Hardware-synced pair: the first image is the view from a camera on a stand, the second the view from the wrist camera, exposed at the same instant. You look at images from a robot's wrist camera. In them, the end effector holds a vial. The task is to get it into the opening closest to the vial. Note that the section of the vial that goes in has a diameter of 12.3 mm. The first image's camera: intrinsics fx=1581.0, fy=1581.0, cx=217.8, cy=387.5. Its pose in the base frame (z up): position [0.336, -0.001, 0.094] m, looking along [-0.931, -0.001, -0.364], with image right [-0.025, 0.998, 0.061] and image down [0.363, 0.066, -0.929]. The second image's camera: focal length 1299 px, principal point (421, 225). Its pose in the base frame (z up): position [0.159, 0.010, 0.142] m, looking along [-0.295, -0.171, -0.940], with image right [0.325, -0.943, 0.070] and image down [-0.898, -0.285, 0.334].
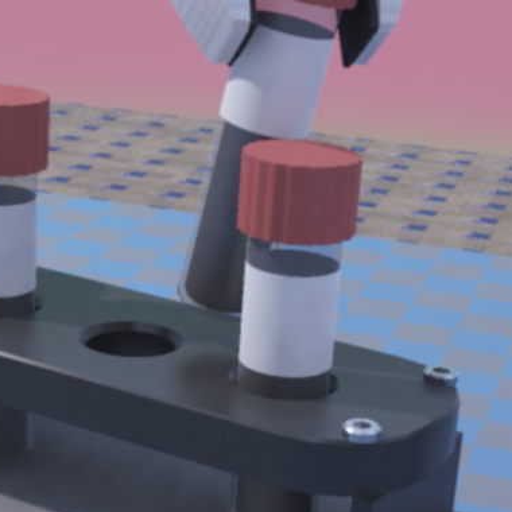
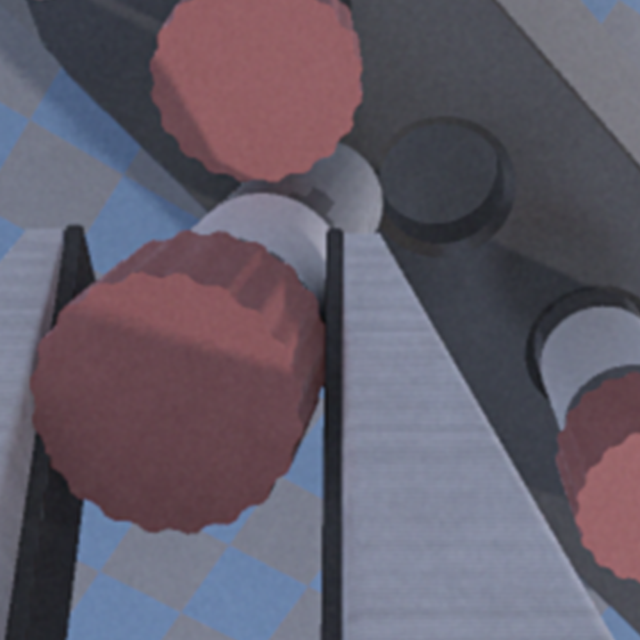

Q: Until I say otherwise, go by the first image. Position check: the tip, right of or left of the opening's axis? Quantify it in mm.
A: right, 12.0 mm
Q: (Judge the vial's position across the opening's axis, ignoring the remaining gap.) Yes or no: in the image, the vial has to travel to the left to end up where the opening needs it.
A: Yes
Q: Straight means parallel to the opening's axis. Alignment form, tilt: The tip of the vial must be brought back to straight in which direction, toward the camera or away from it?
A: The tip must be brought back 4° toward the camera.
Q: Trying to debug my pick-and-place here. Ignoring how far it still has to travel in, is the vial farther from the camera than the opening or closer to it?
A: Farther
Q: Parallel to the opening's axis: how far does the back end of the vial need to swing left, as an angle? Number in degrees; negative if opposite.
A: 10
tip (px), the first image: (217, 304)
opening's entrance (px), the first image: (131, 338)
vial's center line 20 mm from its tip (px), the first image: (251, 172)
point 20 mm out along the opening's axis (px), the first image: (137, 201)
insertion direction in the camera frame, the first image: [-0.06, 0.93, 0.36]
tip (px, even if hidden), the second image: (320, 200)
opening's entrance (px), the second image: (442, 188)
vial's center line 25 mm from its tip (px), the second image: (270, 265)
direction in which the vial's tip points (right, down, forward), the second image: [0.08, -0.22, 0.97]
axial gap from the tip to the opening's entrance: 4.9 mm
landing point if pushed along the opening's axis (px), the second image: (320, 184)
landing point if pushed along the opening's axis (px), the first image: (215, 336)
